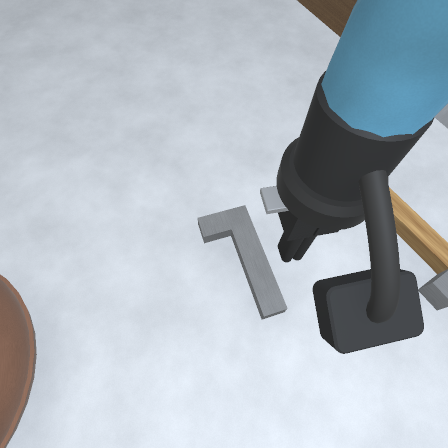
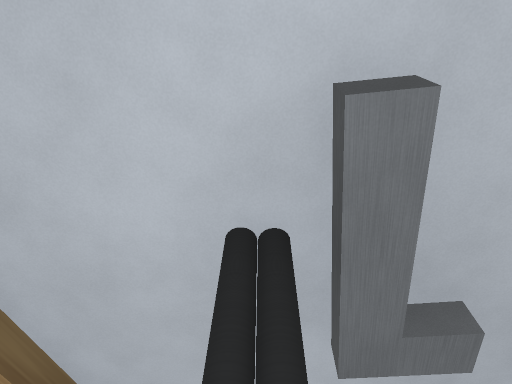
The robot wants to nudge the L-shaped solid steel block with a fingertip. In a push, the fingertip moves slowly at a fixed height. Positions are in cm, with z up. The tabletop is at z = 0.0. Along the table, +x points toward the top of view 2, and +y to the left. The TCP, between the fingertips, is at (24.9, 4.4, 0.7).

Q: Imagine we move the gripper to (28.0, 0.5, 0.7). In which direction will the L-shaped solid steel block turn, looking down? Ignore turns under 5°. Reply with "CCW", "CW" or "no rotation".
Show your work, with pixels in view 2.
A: The push goes from (257, 252) to (381, 175).
In view 2, it goes mostly right.
The center of mass is at (383, 273).
The push's line passes above the center of mass.
Pushing right, above the center of mass, turns it clockwise.
Answer: CW
